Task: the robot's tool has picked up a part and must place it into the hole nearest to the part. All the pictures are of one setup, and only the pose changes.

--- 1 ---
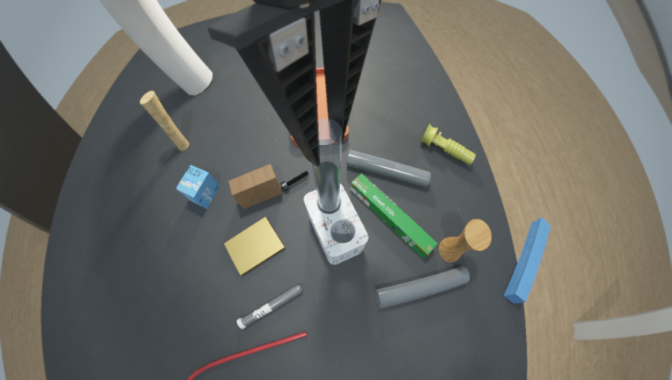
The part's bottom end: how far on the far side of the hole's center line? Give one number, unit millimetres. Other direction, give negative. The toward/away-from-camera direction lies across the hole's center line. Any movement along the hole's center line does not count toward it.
0.0
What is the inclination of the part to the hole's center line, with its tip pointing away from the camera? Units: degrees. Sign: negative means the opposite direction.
0
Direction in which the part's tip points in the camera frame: [0.00, 0.43, 0.90]

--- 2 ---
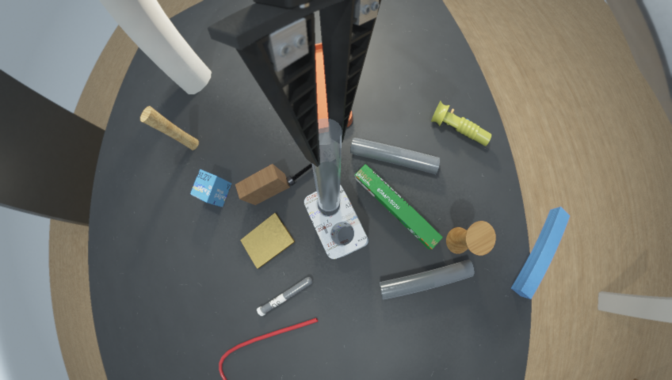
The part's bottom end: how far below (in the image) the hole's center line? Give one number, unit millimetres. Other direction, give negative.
-1.9
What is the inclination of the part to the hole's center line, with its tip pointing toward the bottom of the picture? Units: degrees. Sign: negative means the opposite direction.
12
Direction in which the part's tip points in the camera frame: [0.00, 0.43, 0.90]

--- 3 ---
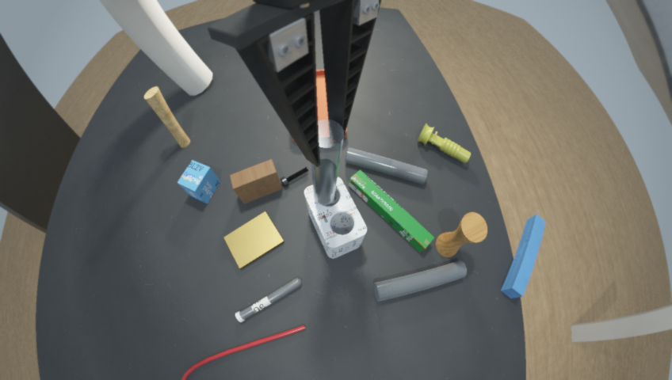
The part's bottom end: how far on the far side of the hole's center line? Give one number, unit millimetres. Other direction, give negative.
-2.4
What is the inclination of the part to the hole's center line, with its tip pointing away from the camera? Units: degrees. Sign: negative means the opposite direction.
6
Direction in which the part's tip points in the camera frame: [-0.06, 0.37, 0.93]

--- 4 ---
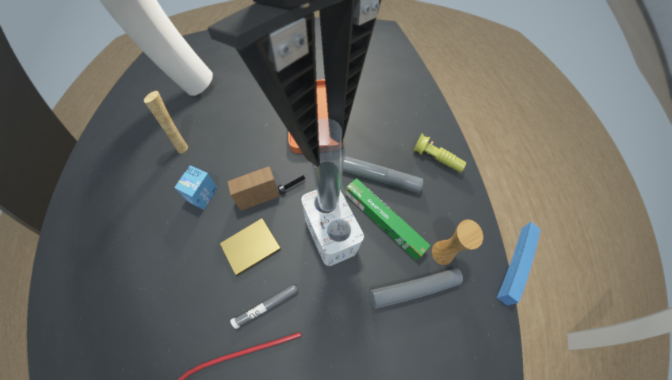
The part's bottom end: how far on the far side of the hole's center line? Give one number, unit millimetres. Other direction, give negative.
-4.0
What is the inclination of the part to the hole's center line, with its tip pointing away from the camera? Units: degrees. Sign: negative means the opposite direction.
4
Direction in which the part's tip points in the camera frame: [0.00, 0.43, 0.90]

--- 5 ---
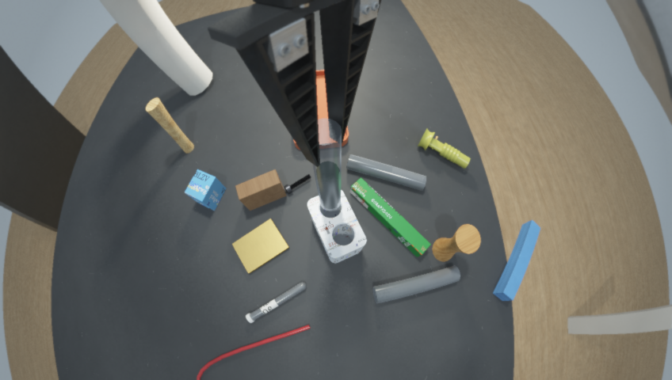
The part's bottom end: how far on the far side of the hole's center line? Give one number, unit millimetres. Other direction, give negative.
-1.1
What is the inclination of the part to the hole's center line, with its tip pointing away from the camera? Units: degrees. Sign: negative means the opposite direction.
-2
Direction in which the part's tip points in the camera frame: [0.01, 0.43, 0.90]
